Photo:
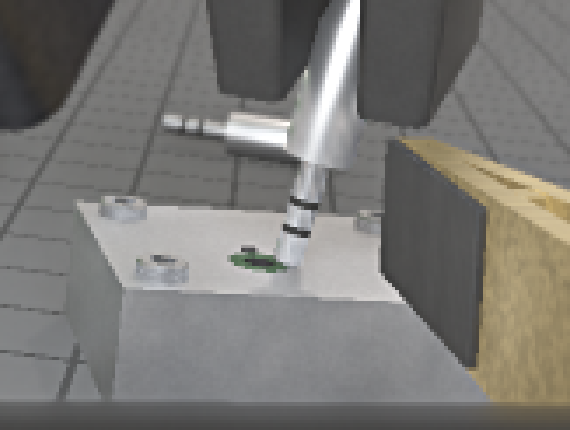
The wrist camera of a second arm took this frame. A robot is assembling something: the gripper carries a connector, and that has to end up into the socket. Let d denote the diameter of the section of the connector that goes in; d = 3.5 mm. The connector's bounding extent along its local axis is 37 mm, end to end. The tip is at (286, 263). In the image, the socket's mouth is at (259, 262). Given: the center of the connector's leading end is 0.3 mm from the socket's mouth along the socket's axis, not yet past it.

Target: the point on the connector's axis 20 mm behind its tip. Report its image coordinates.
(332, 109)
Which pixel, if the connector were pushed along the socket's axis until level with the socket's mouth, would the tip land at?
(285, 266)
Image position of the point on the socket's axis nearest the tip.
(259, 259)
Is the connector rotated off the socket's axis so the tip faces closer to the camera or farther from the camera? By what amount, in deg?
1 deg farther
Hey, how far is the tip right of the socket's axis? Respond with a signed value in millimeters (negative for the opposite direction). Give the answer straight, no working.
3.3
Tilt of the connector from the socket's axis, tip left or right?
Left
